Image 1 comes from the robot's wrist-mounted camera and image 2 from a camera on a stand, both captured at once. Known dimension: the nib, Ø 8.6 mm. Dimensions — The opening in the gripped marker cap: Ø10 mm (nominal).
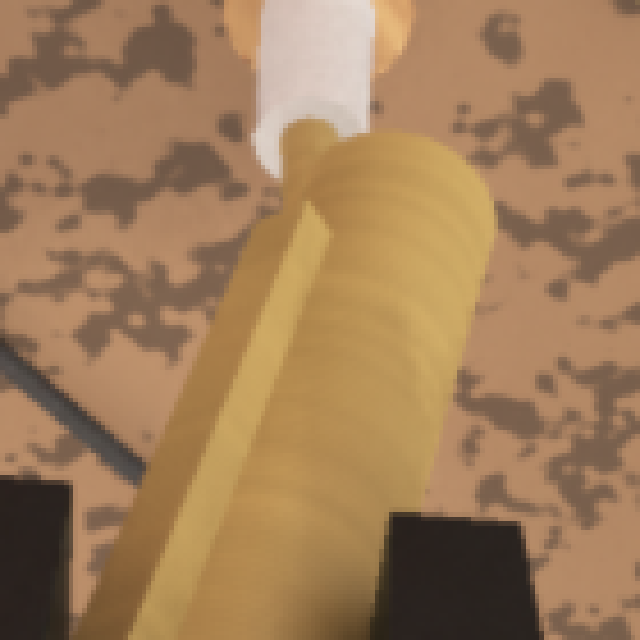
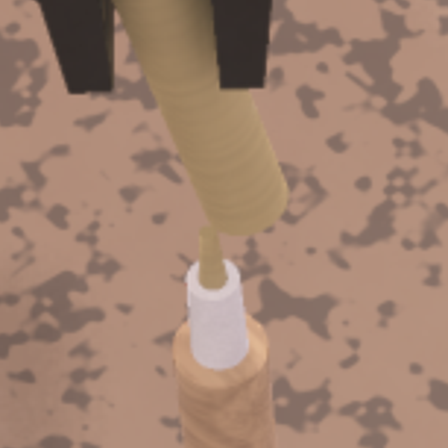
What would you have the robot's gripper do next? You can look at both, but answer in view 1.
Swing the gripped marker cap's tail end 11° right, pivoting on its leading end. Move the gripped marker cap 5.9 mm left and 3.6 mm away from the camera. Then slide it straight on.
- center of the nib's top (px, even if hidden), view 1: (304, 241)
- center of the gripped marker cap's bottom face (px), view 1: (398, 211)
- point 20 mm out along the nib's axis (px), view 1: (291, 457)
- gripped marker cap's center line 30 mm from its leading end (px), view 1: (284, 544)
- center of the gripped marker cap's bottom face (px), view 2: (247, 202)
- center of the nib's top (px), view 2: (208, 232)
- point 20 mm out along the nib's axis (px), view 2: (199, 143)
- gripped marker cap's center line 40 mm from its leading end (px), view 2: (172, 22)
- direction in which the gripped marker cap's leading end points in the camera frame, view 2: [0.20, 0.52, 0.83]
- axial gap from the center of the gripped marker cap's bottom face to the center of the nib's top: 1.3 mm
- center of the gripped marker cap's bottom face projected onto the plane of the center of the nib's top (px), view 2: (247, 208)
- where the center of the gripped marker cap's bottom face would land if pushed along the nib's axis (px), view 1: (398, 198)
